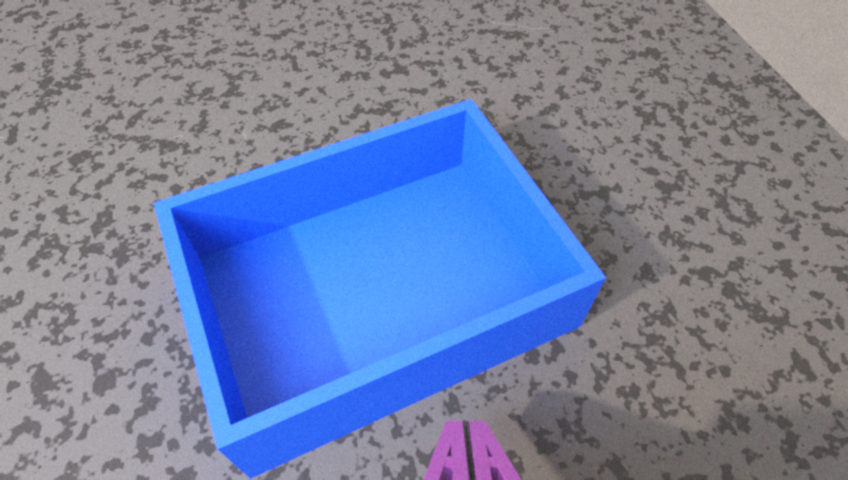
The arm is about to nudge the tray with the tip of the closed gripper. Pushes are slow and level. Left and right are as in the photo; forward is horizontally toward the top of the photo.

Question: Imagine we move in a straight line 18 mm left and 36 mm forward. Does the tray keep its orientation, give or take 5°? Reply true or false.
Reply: true
